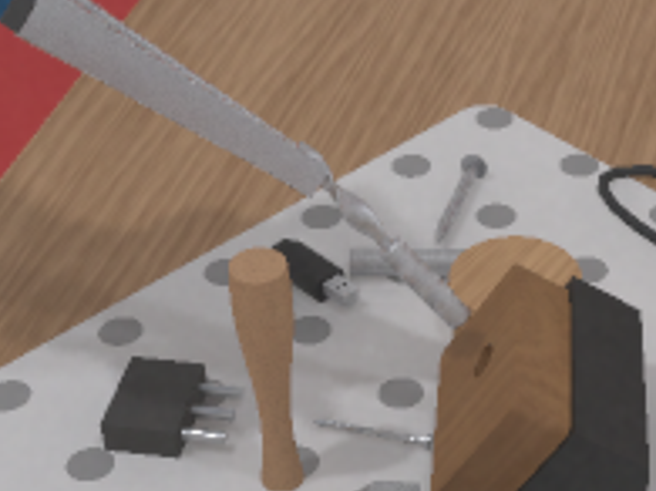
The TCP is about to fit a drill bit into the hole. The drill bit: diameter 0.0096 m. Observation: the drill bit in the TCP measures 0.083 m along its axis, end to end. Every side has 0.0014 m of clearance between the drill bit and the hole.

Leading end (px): [462, 321]
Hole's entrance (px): [482, 360]
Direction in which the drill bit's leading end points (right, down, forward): [0.66, 0.67, 0.34]
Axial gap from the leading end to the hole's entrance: 0.011 m
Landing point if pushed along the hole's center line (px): [490, 334]
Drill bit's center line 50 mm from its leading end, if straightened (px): [335, 258]
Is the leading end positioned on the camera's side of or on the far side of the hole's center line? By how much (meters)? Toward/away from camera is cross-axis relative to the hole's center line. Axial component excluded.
Can't tell exactly from this view: probably between 0.006 m to the camera's side and 0.009 m to the far side. I'd look again from closer, or from another side.
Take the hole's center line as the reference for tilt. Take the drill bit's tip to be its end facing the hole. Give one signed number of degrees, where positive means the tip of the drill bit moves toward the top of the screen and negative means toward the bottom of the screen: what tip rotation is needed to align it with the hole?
19
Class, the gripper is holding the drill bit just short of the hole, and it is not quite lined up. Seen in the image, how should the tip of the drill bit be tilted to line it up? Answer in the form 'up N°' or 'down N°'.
up 19°
